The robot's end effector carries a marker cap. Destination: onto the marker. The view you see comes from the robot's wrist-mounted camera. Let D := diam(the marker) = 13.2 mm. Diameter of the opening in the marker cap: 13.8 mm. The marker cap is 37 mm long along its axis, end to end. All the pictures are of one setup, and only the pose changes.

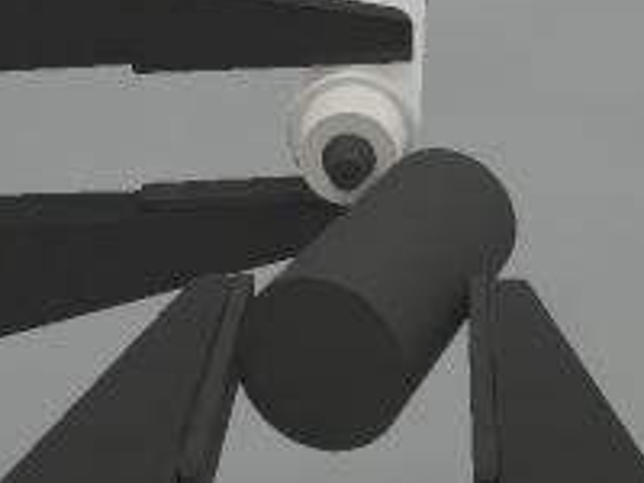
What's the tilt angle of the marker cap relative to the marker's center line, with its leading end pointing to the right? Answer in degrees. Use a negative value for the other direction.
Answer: 18.5

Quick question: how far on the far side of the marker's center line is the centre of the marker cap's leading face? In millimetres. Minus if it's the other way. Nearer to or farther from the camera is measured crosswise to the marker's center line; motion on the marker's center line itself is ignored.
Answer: 1.9

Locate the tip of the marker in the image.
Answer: (345, 175)

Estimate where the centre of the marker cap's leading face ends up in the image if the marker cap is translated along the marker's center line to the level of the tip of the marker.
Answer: (445, 198)

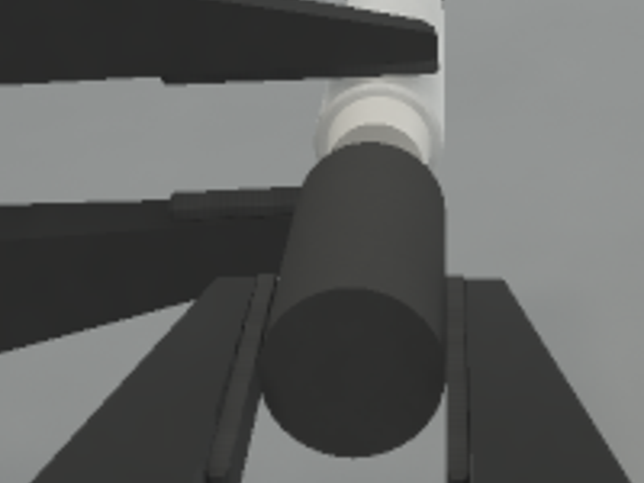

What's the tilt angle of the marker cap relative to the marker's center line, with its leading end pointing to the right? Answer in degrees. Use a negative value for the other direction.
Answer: 0.0

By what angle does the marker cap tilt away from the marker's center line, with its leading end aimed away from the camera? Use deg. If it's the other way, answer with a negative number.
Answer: 0.0

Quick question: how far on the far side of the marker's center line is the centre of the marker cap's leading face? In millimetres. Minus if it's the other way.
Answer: 0.0

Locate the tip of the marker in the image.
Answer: (374, 186)

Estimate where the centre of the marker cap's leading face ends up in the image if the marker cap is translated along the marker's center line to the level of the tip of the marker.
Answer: (374, 186)

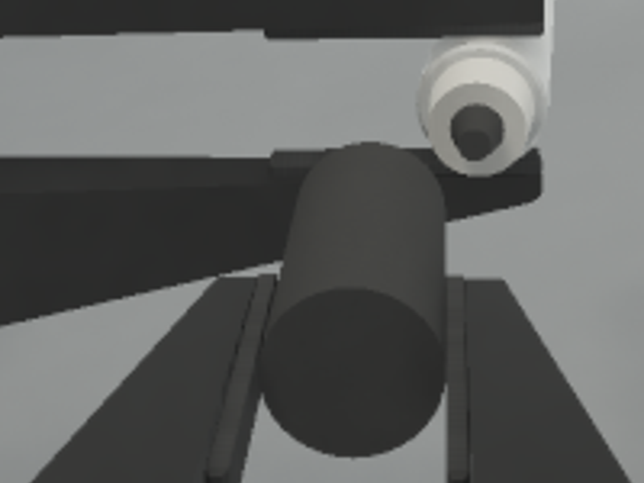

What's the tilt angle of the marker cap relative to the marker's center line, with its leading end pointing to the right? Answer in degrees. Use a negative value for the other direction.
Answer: -4.9

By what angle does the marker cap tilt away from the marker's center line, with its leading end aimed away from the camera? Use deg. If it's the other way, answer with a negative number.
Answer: 1.3

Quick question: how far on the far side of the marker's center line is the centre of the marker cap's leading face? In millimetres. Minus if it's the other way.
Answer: 8.4

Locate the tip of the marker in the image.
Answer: (474, 145)

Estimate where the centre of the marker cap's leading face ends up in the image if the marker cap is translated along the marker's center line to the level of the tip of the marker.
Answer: (378, 189)

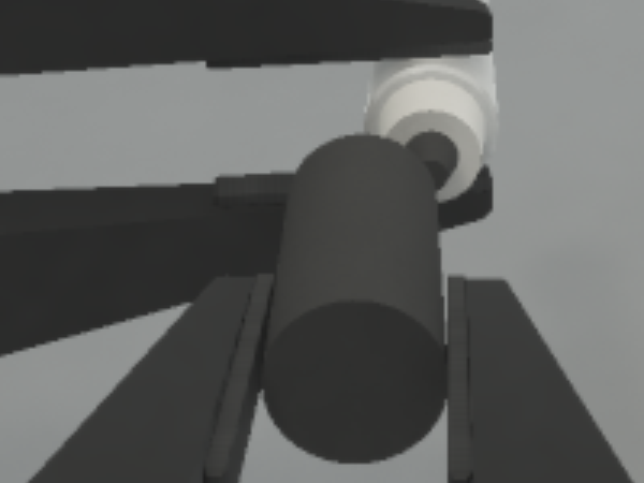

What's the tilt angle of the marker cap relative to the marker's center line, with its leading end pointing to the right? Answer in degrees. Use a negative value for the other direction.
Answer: -1.9

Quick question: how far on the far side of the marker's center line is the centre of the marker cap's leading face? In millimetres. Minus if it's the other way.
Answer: 3.0

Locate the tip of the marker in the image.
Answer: (430, 176)

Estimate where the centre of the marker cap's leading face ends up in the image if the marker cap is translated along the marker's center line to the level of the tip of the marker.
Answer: (363, 195)

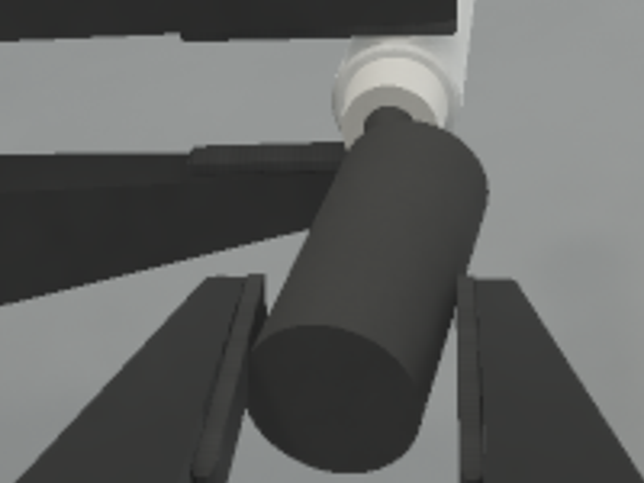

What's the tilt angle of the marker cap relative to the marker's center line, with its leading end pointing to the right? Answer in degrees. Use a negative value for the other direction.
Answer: 6.3

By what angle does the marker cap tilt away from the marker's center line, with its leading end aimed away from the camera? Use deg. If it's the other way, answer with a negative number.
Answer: -8.7

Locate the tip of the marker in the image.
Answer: (385, 148)

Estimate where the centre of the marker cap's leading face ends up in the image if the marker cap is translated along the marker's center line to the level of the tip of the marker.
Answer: (420, 151)

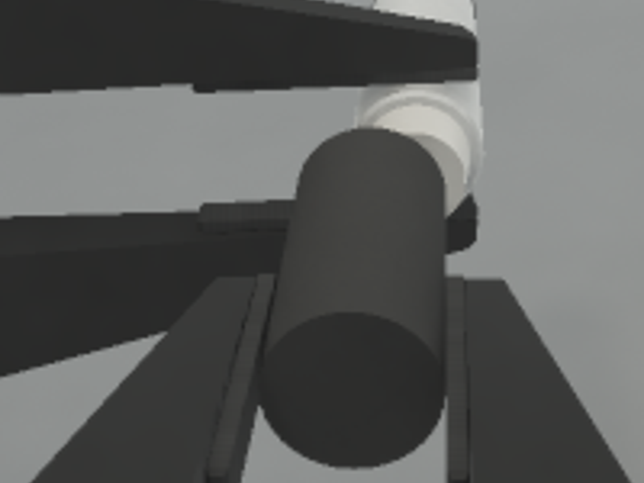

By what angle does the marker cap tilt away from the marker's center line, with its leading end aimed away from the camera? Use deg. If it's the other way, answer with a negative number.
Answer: -6.4

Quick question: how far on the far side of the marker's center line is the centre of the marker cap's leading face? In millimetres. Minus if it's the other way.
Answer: -0.7

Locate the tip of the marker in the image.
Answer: (414, 198)

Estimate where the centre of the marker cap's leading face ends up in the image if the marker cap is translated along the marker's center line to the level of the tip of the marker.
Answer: (372, 189)

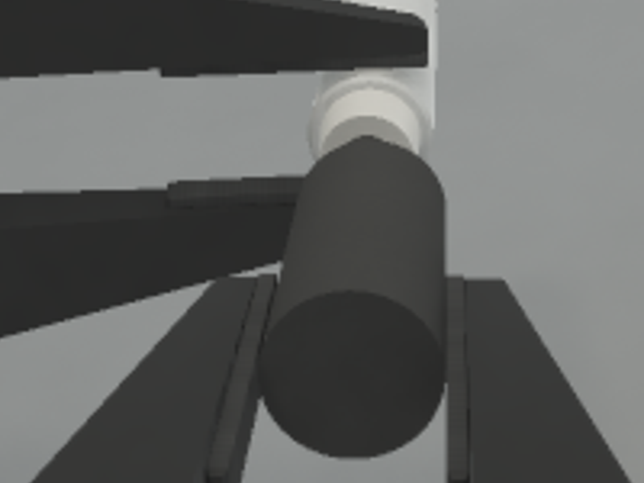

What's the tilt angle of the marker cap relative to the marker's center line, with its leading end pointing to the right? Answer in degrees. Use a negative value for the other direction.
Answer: 0.0

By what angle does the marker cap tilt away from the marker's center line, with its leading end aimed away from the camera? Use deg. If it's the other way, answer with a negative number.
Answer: 0.0

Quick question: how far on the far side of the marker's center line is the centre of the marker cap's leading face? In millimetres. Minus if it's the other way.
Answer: -1.5

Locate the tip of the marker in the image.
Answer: (364, 176)

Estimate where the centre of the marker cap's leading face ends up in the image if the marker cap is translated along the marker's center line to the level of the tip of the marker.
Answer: (377, 166)

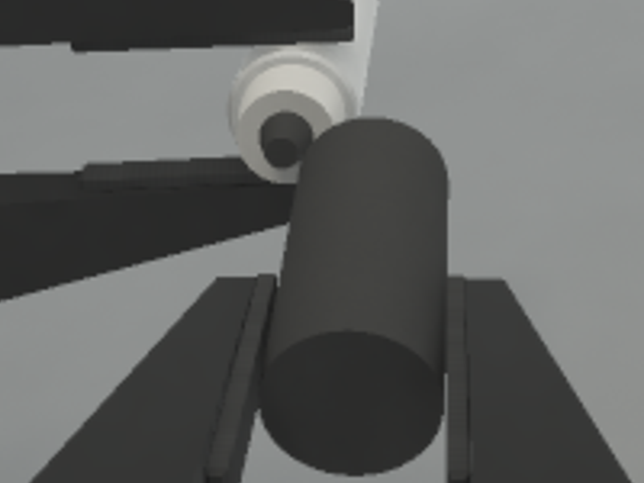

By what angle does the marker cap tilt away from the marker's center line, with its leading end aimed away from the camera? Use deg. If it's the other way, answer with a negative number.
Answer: -11.2

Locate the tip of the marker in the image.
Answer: (281, 153)

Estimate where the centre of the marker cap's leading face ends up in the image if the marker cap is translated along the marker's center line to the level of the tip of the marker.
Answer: (375, 163)
